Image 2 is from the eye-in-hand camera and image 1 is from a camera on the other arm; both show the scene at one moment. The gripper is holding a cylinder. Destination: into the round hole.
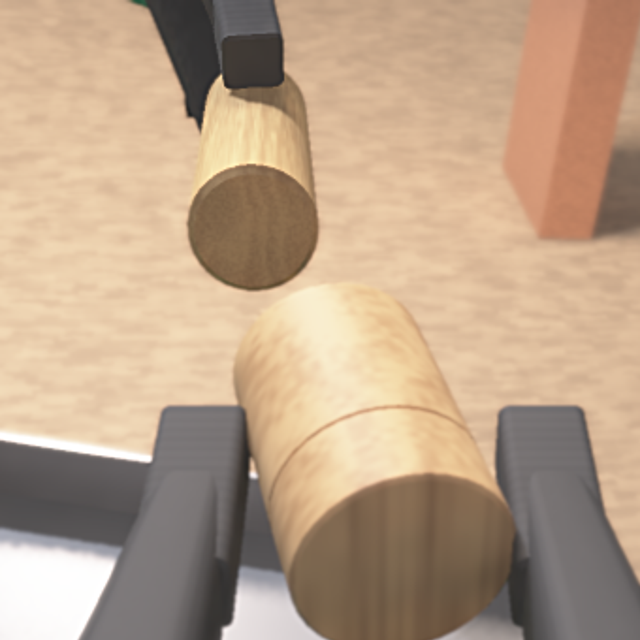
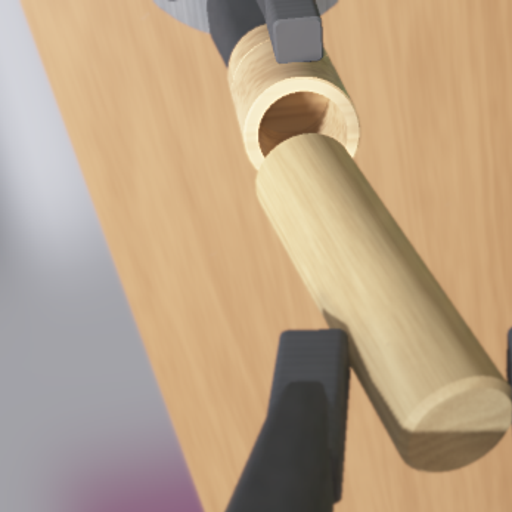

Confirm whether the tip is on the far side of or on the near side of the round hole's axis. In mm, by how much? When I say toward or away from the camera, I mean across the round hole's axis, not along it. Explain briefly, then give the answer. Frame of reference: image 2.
Image 2: tip at (302, 175), round hole at (303, 135)
Image 1: tip at (253, 231), round hole at (329, 366)
Let g be the gap along the axis, d the offset away from image 2's camera, and s the offset to the right in image 2
s ≈ -2.5 mm
In image 2 it looks 6.2 mm out along the axis: 0.39 g + 0.92 d + 0.01 s = 6.2
In image 1 it looks 19.6 mm out along the axis: 0.58 g - 0.4 d - 0.71 s = 19.6
Solving: g = 27.4 mm, d = -4.8 mm
Answer: Near side, 4.8 mm
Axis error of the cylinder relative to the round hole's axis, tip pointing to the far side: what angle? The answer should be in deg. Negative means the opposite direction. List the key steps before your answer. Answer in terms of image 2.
Tip at (302, 175)
50 mm back along its center line: (421, 366)
If it were straight, that would be at (357, 332)
The difference has a component of 59.9 px to the far side
At about 6.07 px/mm, that's 59.9 / 6.07 = 9.9 mm
Its rear end leans asin(9.9 / 50) = 11° that way, so its tip points to the near side
Answer: -11
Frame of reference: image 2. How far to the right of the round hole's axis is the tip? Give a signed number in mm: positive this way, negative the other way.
-2.5
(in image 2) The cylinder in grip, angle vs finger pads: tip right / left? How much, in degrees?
Left, 23°
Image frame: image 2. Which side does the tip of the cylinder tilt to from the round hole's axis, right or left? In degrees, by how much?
Left, 7°
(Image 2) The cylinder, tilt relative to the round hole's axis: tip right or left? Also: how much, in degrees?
Left, 7°
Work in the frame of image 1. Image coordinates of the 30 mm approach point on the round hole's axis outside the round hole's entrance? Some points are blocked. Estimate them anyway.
(281, 242)
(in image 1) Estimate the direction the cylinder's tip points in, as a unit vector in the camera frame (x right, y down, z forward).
[0.07, 0.48, -0.87]
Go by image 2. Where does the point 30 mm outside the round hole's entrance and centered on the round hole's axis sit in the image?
(328, 202)
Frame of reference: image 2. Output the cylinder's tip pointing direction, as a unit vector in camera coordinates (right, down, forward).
[-0.41, -0.65, 0.65]
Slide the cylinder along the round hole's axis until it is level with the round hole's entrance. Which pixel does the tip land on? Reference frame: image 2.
(282, 116)
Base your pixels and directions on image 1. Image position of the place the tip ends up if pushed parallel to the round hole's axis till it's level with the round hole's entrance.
(292, 345)
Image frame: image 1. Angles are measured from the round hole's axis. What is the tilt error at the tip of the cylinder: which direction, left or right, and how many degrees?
Left, 6°
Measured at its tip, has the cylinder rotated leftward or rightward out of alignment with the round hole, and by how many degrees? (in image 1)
Leftward, 6°
